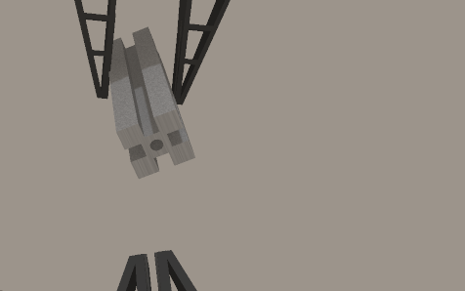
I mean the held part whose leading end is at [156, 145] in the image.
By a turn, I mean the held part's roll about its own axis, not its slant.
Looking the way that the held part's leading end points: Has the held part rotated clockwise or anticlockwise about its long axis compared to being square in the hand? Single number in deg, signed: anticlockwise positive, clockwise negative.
-29

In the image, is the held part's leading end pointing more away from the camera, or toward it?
toward

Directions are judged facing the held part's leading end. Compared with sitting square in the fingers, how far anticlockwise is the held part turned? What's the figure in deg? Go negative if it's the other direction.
+29

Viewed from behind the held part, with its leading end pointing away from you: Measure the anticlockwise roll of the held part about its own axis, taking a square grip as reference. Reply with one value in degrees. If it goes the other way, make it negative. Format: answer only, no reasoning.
-29

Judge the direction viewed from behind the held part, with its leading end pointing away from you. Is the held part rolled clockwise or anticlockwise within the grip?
clockwise
